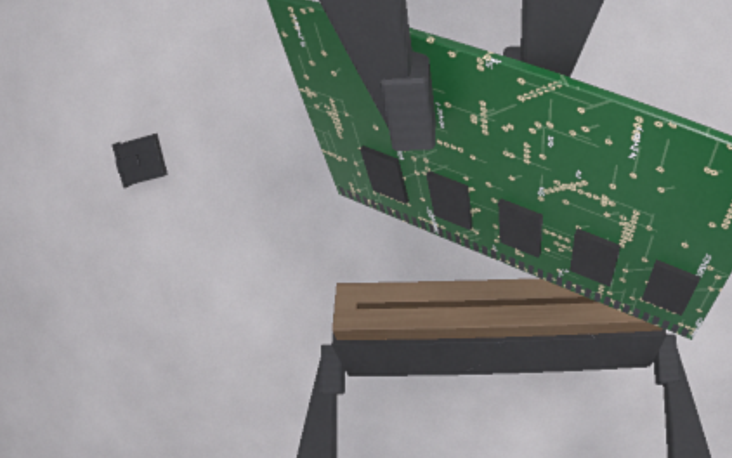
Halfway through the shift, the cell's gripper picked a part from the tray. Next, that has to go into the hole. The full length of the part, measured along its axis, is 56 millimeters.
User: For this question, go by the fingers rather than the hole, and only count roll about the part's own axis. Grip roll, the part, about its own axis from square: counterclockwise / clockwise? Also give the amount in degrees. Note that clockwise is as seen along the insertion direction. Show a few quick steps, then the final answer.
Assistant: Across its leading end, its midline runs from (347,194) to (684,333)
Square in the fingers, that would run from (320,268) to (691,252)
So it's rolled about 28° clockwise
So: clockwise, 28°
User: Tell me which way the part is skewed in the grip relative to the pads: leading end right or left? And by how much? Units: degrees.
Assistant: right, 2°
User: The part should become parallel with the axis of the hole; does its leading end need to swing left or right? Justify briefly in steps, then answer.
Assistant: Leading end at (505,260)
50 mm back along its center line: (498,87)
If it were straight, that would be at (509,76)
The difference has a component of 10.4 px left
At about 7.19 px/mm, that's 10.4 / 7.19 = 1.4 mm
Its rear end leans asin(1.4 / 50) = 2° that way, so its leading end points right
So: left
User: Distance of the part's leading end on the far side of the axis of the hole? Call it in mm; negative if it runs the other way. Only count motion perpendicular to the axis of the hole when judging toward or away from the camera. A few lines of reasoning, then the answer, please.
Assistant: Leading end at (505,260), hole at (498,302)
Gap along the axis ≈ 51.2 mm
Pushed straight in, it lands at (503,359)
Its miss has a component of 57.5 px towards the camera
Scale that way ≈ 3.33 px/mm
Offset = 57.5 / 3.33 = 17.3 mm
So: -17.3
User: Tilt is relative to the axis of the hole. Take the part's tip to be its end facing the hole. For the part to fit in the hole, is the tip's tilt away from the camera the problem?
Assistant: Yes
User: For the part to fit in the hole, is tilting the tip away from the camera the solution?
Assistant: No
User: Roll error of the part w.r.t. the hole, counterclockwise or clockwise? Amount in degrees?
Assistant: clockwise, 28°
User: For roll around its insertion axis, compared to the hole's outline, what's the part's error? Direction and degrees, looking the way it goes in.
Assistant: Clockwise 28°
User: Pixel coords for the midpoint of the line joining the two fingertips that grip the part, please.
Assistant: (469,133)
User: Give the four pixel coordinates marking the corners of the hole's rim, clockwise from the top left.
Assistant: (361,302), (634,294), (635,300), (361,308)
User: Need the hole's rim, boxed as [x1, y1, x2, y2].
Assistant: [361, 294, 635, 308]
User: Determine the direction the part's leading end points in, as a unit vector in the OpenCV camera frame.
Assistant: [0.02, 0.51, 0.86]
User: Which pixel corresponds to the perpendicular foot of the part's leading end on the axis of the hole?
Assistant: (499,191)
